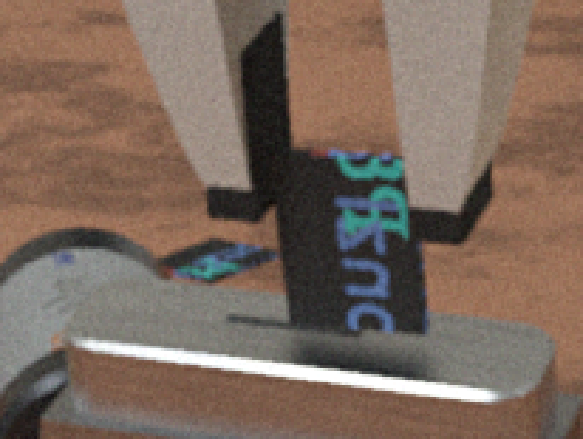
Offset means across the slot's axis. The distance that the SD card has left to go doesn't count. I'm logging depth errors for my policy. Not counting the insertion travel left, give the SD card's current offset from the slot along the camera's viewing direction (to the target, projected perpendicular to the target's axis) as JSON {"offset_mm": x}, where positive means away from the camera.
{"offset_mm": -6}
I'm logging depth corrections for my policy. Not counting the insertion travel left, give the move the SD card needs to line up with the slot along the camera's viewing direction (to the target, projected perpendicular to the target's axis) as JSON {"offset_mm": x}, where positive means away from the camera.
{"offset_mm": 6}
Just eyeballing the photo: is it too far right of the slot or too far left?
It's too far right.
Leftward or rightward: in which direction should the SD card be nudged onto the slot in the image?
Leftward
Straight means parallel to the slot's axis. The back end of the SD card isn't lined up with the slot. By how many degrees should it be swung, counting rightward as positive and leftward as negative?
+2°
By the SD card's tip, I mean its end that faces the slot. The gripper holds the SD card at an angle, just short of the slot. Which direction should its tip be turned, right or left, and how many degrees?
Left, 2 degrees
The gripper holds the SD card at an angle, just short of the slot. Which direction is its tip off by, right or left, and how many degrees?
Right, 2 degrees
